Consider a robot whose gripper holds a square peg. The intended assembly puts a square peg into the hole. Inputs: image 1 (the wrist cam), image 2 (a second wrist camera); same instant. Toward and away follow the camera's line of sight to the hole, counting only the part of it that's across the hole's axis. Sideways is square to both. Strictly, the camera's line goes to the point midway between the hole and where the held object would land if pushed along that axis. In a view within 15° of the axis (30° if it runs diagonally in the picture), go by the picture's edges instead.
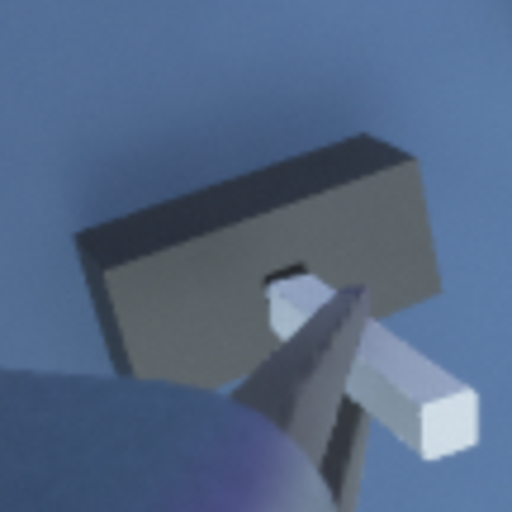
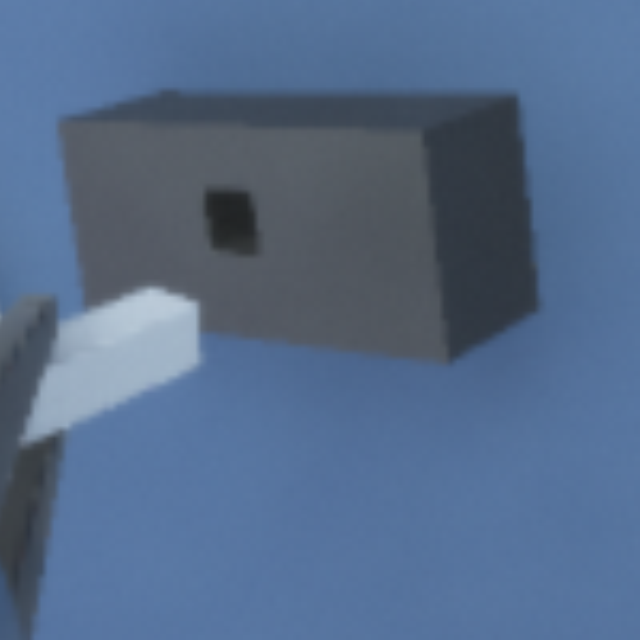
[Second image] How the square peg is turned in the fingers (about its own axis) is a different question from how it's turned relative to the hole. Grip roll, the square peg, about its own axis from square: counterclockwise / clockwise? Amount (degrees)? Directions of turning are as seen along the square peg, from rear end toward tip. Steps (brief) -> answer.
Across its tip, its midline runs from (171, 294) to (174, 359)
Square in the fingers, that would run from (171, 294) to (174, 359)
So it's rolled about 0°
Final answer: 0°
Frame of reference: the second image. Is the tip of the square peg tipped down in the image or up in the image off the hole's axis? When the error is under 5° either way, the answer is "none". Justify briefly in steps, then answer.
Tip at (173, 327)
20 mm back along its center line: (63, 374)
If it were straight, that would be at (63, 374)
The difference has a component of 0.0 px up in the image
At about 8.11 px/mm, that's 0.0 / 8.11 = 0.0 mm
Its rear end leans asin(0.0 / 20) = 0° that way
Final answer: none
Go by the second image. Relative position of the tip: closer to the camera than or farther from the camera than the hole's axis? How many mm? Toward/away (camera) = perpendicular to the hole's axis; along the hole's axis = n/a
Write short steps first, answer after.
The second image: tip at (173, 327), hole at (230, 222)
The first image: tip at (293, 302), hole at (289, 290)
Let g be the gap along the axis, d the offset away from the second image's camera, and s the offset downward in the second image
s ≈ 10.3 mm
In the second image it looks 12.1 mm out along the axis: 0.7 g + 0.71 d - 0.02 s = 12.1
In the first image it looks 1.2 mm across the axis (down is positive): -0.97 d - 0.23 s = 1.2
Solving: g = 21.3 mm, d = -3.7 mm
Final answer: 3.7 mm closer
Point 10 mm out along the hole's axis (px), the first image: (310, 307)
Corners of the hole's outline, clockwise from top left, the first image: (262, 277), (305, 261), (315, 303), (273, 319)
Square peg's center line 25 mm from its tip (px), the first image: (356, 353)
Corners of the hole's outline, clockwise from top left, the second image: (201, 188), (250, 191), (259, 257), (209, 252)
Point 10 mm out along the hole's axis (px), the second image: (182, 241)
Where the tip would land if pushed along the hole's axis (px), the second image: (275, 282)
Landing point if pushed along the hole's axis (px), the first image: (248, 265)
